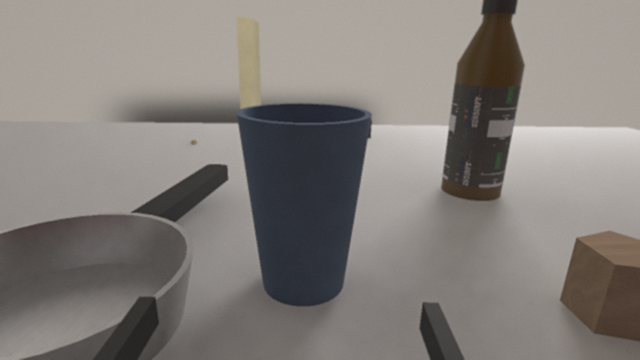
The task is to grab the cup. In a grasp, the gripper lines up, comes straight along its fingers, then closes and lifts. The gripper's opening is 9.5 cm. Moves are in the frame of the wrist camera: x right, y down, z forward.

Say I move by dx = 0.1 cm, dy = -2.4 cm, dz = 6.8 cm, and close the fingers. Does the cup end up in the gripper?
No

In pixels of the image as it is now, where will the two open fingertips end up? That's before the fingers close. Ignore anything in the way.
[214, 221] and [388, 225]
